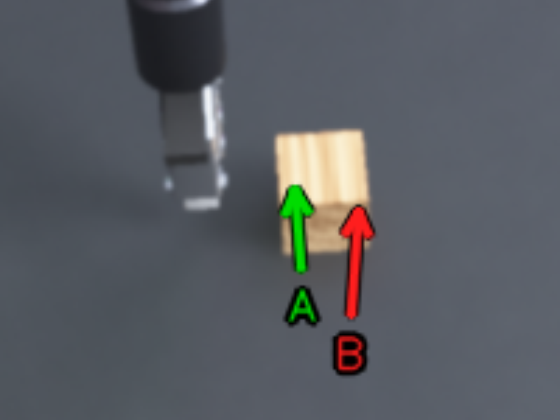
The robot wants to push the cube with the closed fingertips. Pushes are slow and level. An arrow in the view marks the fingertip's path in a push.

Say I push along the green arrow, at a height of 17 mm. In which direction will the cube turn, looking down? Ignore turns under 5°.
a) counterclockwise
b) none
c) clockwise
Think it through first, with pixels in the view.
The push goes from (301, 268) to (295, 190).
In the view, it goes mostly up.
The center of mass is at (322, 192). Projected to the push's height, it's at (322, 187).
The push's line passes left of the center of mass.
Pushing up, left of the center of mass, turns it clockwise.
Answer: c
